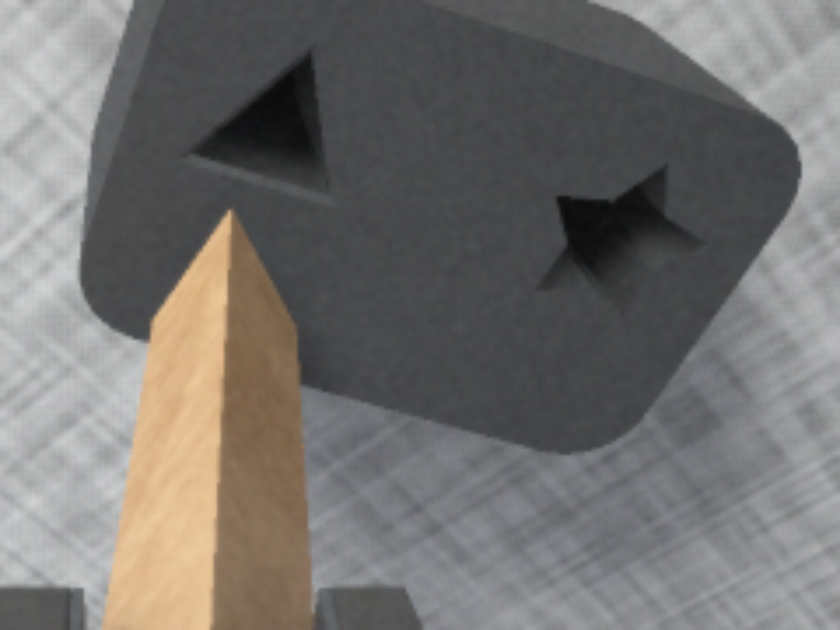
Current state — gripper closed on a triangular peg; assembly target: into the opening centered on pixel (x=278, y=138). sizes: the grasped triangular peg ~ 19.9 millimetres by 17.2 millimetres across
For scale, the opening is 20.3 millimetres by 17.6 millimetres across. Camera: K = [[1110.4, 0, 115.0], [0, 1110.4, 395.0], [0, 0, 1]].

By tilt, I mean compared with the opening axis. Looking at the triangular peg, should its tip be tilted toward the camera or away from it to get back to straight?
toward
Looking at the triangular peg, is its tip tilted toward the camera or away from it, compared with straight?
away
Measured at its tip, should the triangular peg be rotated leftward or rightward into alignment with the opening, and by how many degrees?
Leftward, 4°
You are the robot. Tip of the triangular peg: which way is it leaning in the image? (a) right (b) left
a
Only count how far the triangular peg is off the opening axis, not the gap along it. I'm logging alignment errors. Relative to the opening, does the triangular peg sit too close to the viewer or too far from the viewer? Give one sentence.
It sits too far from the viewer.
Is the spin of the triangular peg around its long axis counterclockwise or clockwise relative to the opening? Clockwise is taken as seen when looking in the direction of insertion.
counterclockwise
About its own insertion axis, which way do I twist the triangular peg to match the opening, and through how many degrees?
Clockwise, through 17 degrees.
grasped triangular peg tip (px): (226, 286)
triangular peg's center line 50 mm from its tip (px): (215, 511)
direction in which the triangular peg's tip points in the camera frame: [0.11, -0.53, 0.84]
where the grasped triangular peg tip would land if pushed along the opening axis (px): (223, 262)
